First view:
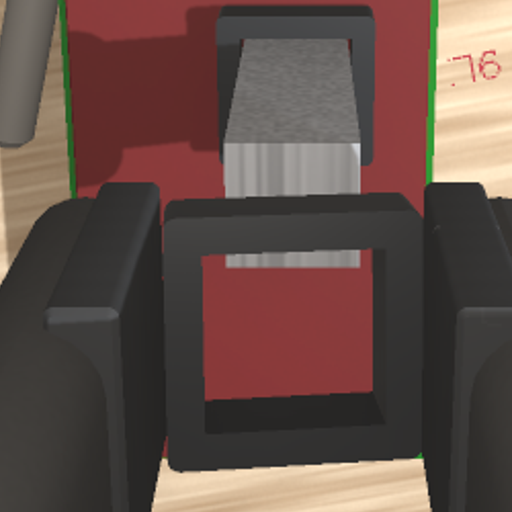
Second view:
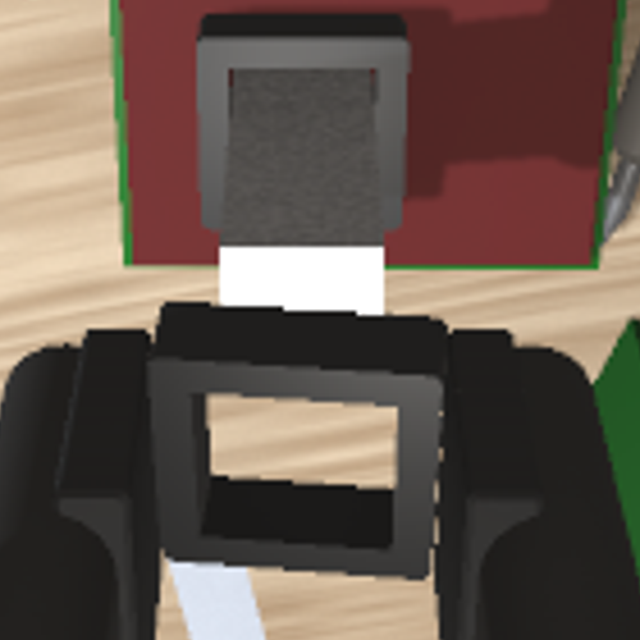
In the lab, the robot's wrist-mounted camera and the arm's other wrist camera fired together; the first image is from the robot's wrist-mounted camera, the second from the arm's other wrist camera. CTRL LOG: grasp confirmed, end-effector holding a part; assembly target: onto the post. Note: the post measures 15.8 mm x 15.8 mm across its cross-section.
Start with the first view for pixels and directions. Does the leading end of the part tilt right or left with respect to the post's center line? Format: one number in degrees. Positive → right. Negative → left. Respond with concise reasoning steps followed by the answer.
Leading end at (288, 313)
10 mm back along its center line: (297, 350)
If it were straight, that would be at (286, 368)
The difference has a component of 10.8 px right
At about 10.94 px/mm, that's 10.8 / 10.94 = 1.0 mm
Its rear end leans asin(1.0 / 10) = 6° that way, so its leading end points left
Final answer: -6

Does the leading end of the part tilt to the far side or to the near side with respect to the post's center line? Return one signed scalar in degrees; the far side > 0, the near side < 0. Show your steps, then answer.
Leading end at (288, 313)
10 mm back along its center line: (297, 350)
If it were straight, that would be at (286, 368)
The difference has a component of 17.2 px to the near side
At about 9.72 px/mm, that's 17.2 / 9.72 = 1.8 mm
Its rear end leans asin(1.8 / 10) = 10° that way, so its leading end points to the far side
Final answer: 10

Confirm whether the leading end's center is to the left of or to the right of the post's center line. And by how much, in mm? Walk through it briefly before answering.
Leading end at (288, 313), post at (292, 206)
Gap along the axis ≈ 20.8 mm
Pushed straight on, it lands at (291, 225)
Its miss has a component of 0.9 px left
Scale that way ≈ 8.5 px/mm
Offset = 0.9 / 8.5 = 0.1 mm
Final answer: left, 0.1 mm

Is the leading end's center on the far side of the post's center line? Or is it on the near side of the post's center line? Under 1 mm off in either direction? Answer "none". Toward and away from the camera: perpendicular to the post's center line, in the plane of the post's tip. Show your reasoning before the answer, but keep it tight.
The first view: leading end at (288, 313), post at (292, 206)
The second view: leading end at (303, 413), post at (301, 319)
Let g be the gap along the axis, d the offset away from the first view's camera, and s the offset to the right in the first view
s ≈ -0.1 mm
In the first view it looks 10.6 mm out along the axis: 0.4 g + 0.91 d = 10.6
In the second view it looks 8.2 mm out along the axis: 0.5 g - 0.87 d - 0.03 s = 8.2
Solving: g = 20.8 mm, d = 2.5 mm
Final answer: far side
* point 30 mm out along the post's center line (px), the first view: (288, 340)
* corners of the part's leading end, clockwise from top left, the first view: (163, 199), (407, 191), (407, 423), (169, 436)
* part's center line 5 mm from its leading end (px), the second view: (297, 452)
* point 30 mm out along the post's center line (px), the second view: (301, 495)
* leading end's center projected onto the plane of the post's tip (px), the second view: (303, 297)

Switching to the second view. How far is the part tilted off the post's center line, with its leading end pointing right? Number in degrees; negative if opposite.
6

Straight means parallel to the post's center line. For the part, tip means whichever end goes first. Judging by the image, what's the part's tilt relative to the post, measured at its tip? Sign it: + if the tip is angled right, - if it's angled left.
6°
